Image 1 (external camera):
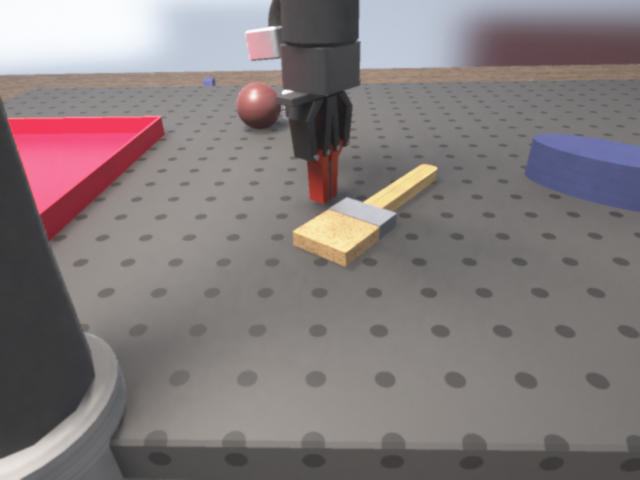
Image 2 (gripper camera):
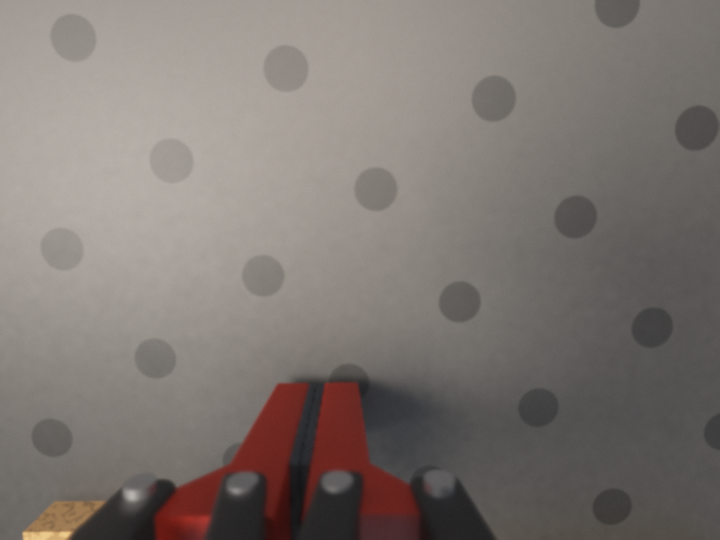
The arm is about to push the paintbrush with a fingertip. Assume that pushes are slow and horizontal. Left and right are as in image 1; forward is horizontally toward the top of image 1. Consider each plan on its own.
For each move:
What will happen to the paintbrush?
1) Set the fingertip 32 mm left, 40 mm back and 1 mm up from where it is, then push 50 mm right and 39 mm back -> It slides, and turns counterclockwise by about 20° (seen from above).
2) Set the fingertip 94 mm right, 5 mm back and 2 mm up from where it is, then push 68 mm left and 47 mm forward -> It slides, and turns counterclockwise by about 40° (seen from above).
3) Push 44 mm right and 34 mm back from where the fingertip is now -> It slides along with almost no turn.
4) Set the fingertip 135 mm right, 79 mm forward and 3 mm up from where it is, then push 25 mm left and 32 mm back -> It slides along with almost no turn.
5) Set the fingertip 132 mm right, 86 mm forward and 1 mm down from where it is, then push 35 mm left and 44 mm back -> It slides along with almost no turn.
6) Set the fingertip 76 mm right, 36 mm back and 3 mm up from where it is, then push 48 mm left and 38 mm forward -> It slides, and turns counterclockwise by about 35° (seen from above).
